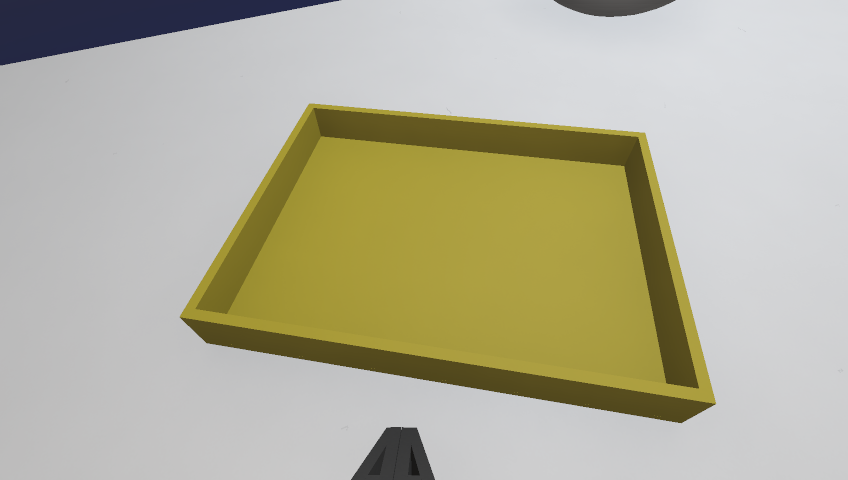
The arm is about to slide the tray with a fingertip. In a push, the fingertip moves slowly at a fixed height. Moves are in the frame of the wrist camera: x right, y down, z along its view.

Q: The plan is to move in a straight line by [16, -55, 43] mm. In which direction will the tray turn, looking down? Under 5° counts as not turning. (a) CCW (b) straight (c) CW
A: b
